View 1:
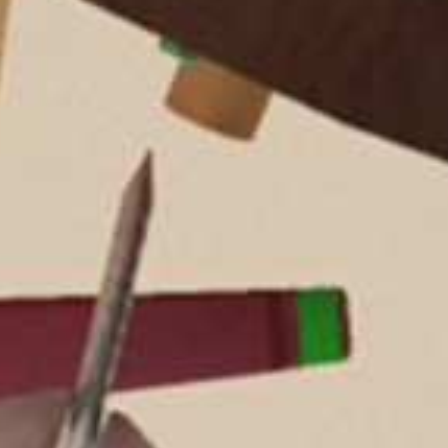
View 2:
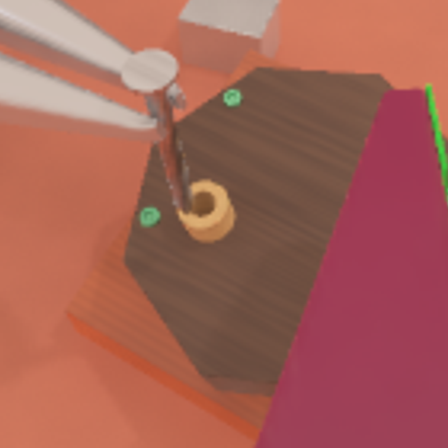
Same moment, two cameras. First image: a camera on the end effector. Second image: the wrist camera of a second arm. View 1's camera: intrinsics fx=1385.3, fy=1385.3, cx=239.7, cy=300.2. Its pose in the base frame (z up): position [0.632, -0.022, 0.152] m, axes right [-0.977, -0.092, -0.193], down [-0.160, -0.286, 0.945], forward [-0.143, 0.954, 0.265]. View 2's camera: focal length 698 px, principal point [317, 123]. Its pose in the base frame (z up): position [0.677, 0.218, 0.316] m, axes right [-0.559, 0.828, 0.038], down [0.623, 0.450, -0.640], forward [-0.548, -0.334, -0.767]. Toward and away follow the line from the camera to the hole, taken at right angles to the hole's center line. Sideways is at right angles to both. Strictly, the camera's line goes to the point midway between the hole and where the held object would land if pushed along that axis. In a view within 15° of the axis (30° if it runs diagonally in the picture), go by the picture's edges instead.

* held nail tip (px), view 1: [150, 149]
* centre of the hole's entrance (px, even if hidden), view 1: [207, 123]
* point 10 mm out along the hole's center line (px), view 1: [177, 196]
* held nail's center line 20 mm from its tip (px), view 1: [114, 298]
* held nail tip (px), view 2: [188, 214]
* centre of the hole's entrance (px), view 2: [202, 203]
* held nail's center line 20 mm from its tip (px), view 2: [174, 165]
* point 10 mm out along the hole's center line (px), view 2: [193, 186]
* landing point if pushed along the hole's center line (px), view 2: [193, 224]
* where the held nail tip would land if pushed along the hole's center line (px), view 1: [168, 105]
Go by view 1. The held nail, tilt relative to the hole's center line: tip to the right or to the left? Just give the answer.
left
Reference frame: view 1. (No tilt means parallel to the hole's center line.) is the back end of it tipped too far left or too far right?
right
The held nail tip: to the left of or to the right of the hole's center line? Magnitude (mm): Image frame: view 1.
left, 5.3 mm
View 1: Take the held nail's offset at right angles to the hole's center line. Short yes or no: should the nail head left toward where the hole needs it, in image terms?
No
